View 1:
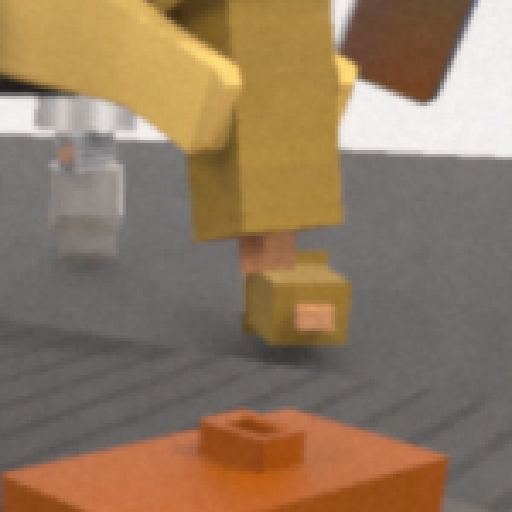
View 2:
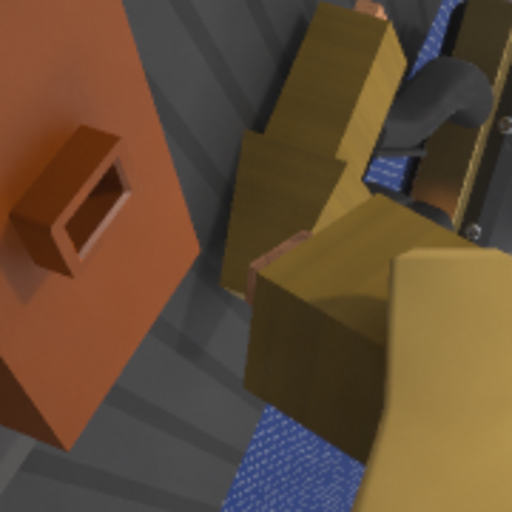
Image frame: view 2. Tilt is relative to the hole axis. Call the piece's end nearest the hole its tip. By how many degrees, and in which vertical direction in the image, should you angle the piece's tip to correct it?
10° down

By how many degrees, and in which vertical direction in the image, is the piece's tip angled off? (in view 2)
10° up

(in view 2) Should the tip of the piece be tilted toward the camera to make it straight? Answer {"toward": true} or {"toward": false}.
{"toward": true}

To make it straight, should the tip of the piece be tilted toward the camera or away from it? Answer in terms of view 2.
The tip should be tilted 7° toward the camera.

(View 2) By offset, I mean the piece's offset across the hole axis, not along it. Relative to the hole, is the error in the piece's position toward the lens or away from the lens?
Toward the lens

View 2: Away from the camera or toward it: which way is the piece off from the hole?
toward

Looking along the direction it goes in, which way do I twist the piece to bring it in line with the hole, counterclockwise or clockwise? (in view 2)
Twist it 22° counterclockwise.

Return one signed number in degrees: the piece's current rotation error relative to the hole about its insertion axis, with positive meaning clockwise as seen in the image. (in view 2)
22

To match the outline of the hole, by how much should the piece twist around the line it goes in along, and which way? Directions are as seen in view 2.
Anticlockwise, 22°.

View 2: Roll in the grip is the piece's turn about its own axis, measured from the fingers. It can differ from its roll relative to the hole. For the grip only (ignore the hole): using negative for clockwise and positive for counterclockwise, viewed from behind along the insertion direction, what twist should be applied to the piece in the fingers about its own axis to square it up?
25°

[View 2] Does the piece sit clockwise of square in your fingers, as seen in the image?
Yes
